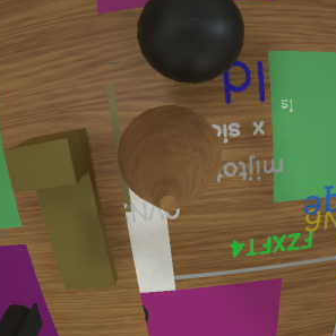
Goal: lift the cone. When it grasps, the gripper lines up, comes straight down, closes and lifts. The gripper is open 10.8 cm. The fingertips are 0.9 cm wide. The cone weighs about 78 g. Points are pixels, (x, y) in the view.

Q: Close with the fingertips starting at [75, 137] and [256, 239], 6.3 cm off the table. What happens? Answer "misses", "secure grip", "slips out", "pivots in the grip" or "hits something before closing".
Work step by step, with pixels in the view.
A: Way in: clear.
The fingers overlap it by 2.4 cm from their tips.
Width at the pads: 2.4 cm
Once gripped, the pads press on it about 20° from head-on.
Weight: about 78 g
Center of mass: [169, 166], 0.2 cm horizontally from the middle of where it's gripped
The pads can hold that.
Answer: secure grip
